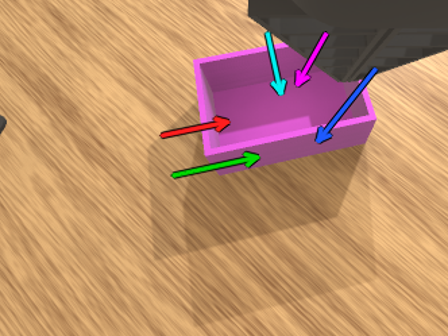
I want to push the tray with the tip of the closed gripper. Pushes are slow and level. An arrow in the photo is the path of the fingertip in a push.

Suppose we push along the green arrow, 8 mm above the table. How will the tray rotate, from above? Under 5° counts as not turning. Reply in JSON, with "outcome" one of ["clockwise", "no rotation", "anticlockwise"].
{"outcome": "anticlockwise"}
